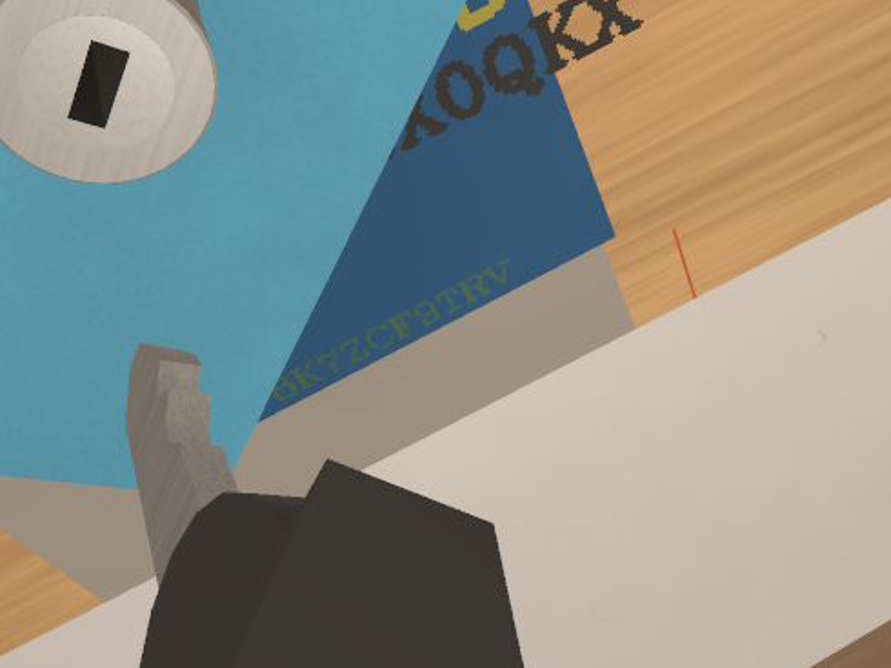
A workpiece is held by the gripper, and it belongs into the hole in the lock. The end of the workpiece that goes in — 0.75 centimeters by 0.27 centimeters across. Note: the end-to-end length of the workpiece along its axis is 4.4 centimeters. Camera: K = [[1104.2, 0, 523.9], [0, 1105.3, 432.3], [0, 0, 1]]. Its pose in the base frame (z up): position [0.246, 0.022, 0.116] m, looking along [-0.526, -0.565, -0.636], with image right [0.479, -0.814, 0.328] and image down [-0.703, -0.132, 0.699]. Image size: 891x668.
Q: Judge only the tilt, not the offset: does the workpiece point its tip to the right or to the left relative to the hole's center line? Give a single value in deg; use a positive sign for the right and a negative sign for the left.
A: -2
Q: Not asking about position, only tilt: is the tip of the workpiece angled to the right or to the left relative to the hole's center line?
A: Left
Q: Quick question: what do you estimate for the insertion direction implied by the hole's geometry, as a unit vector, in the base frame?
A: [0.00, 0.00, -1.00]
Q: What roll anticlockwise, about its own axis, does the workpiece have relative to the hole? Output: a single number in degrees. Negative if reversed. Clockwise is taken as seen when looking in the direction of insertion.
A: 0
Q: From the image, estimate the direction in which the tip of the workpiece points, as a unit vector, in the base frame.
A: [-0.03, 0.03, -1.00]
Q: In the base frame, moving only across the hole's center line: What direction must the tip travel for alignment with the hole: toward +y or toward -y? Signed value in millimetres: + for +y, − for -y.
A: +1
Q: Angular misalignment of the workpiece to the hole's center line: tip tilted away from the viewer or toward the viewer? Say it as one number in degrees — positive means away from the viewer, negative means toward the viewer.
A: +1
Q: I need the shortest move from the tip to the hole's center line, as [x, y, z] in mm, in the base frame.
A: [-0.7, 0.5, 0.0]
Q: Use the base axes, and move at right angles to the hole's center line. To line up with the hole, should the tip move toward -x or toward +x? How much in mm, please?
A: 1 mm -x
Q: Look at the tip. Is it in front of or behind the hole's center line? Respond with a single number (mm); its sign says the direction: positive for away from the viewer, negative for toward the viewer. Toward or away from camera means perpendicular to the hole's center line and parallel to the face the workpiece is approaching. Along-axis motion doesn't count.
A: 0
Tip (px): [154, 358]
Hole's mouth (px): [98, 85]
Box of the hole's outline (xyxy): [67, 39, 130, 128]
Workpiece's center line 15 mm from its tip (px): [192, 514]
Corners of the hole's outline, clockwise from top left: [91, 39], [130, 52], [105, 128], [67, 118]
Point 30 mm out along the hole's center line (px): [131, 285]
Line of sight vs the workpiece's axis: 40 deg
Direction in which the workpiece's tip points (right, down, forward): [-0.37, -0.68, 0.64]
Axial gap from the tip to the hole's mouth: 39 mm
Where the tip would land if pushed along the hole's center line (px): [105, 81]
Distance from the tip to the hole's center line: 1 mm
